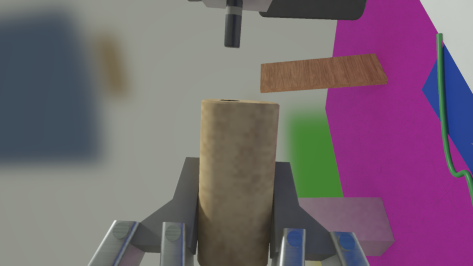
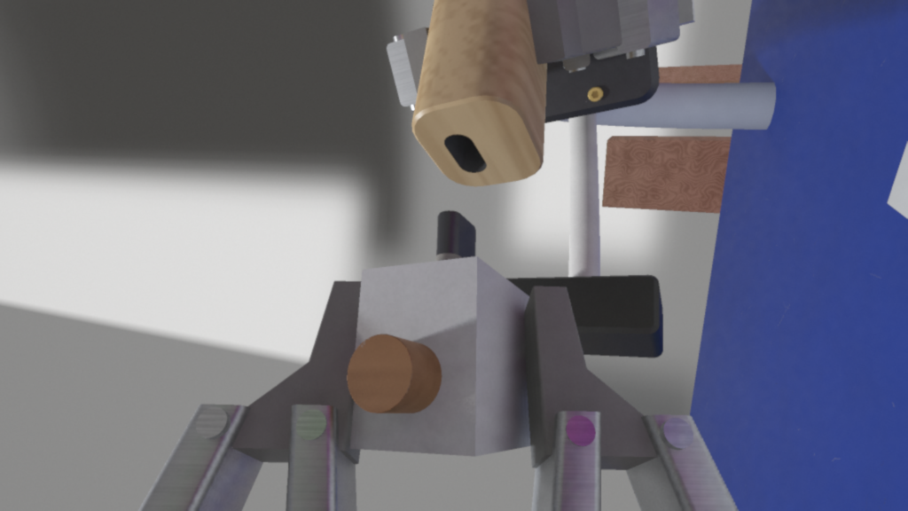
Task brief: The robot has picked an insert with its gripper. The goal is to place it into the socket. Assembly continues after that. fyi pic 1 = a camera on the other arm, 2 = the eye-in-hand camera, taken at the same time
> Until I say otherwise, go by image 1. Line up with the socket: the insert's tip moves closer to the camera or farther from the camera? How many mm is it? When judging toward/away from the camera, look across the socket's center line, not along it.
0 mm
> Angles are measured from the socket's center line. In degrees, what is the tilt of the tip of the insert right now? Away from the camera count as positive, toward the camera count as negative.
+8.2°
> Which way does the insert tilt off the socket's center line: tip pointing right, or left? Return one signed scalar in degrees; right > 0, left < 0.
-1.2
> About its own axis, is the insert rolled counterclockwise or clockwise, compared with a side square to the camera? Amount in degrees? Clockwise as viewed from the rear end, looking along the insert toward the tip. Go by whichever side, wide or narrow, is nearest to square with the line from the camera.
2.7° clockwise
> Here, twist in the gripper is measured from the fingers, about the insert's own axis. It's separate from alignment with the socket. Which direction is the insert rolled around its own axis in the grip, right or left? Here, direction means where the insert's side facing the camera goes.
right
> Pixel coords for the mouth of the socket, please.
[229, 100]
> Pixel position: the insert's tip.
[232, 47]
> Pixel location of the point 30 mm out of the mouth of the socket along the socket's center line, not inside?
[233, 6]
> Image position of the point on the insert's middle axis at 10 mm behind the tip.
[234, 14]
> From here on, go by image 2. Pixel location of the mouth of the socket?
[465, 154]
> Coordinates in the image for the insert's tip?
[457, 221]
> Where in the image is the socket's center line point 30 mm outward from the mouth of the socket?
[451, 277]
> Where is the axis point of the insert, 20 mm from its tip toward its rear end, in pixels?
[455, 315]
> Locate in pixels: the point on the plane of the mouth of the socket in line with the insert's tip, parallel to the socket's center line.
[465, 154]
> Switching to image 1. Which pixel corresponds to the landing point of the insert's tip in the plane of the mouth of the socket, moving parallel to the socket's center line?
[229, 100]
